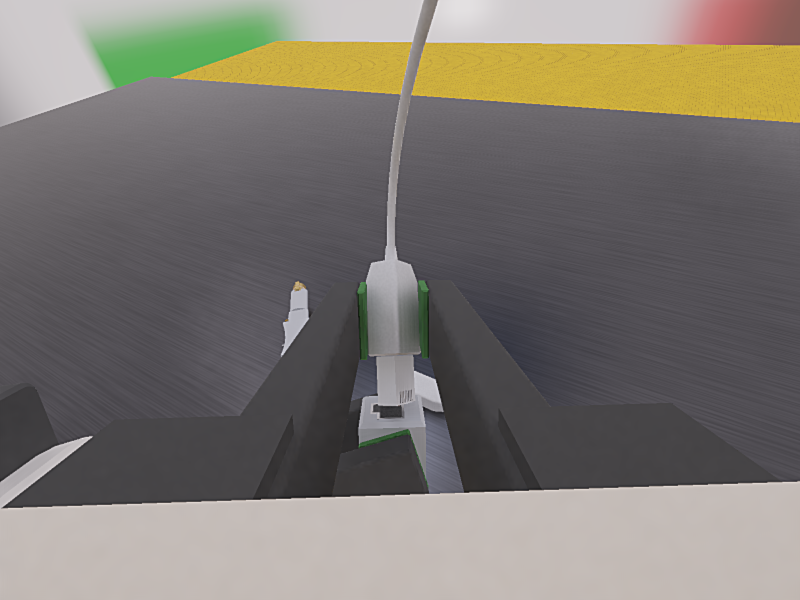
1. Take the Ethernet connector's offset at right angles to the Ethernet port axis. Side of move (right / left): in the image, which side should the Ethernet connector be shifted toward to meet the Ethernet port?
Left
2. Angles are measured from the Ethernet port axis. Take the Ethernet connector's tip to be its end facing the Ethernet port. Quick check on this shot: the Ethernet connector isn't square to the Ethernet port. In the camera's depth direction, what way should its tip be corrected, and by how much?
Away from the camera, 21°
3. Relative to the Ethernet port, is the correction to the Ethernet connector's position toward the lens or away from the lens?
Away from the lens
